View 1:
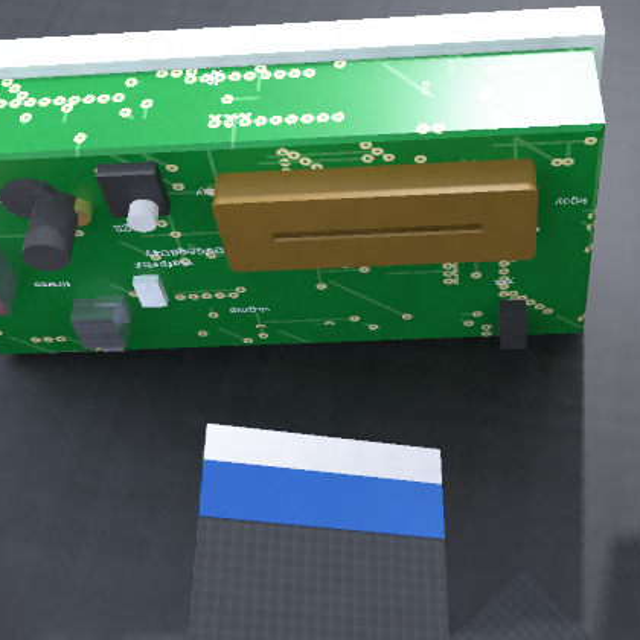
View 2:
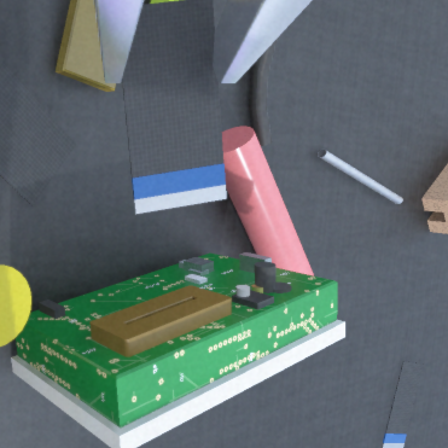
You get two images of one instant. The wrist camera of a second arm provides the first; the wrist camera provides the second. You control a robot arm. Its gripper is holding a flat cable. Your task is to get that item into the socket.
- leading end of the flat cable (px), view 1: (325, 438)
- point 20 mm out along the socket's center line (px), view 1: (377, 370)
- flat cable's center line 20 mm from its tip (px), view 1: (322, 629)
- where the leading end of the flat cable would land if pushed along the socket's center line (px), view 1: (332, 216)
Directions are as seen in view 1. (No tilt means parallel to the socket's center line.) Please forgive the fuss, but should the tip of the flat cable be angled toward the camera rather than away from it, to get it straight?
No
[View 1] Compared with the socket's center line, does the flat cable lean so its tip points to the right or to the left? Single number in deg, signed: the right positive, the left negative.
-1
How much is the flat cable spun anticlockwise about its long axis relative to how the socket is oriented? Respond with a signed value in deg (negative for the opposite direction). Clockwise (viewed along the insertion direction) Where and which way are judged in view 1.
-21
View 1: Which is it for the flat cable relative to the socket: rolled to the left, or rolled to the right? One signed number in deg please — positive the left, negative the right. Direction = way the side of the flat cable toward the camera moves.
-21
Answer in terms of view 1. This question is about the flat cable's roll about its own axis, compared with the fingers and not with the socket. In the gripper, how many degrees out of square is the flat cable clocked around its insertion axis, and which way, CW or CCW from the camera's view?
8° CCW
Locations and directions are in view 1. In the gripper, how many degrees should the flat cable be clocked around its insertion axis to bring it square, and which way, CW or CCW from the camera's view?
8° CW
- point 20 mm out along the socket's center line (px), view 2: (157, 243)
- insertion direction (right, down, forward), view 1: [0.01, -0.74, 0.67]
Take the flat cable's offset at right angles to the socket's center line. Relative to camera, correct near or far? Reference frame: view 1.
Far
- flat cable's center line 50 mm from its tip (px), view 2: (165, 20)
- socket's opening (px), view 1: (377, 232)
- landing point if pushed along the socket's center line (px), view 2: (186, 308)
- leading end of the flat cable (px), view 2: (181, 206)
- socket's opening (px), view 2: (161, 309)
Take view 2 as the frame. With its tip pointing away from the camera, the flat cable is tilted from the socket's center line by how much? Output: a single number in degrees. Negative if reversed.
-1
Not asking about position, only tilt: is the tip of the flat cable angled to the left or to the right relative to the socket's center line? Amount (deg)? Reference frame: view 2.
right, 2°
